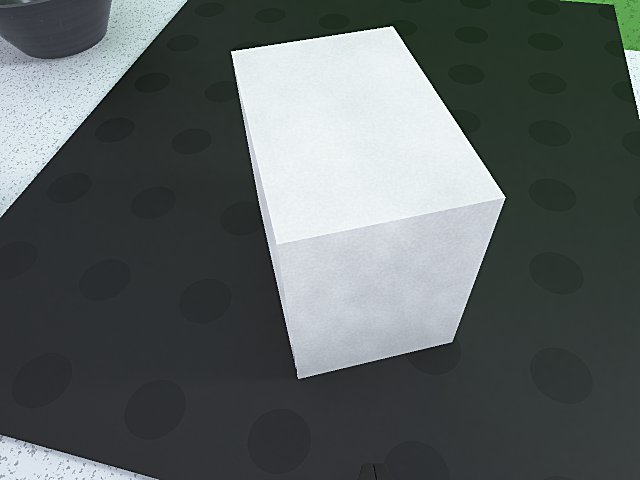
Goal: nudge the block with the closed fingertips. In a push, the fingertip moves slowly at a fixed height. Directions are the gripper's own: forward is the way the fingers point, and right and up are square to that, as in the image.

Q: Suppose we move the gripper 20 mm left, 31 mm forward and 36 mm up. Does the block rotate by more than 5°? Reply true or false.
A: true

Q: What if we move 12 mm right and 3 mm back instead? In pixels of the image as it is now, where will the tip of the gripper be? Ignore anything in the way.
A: (418, 476)

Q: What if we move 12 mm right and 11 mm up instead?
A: (415, 432)
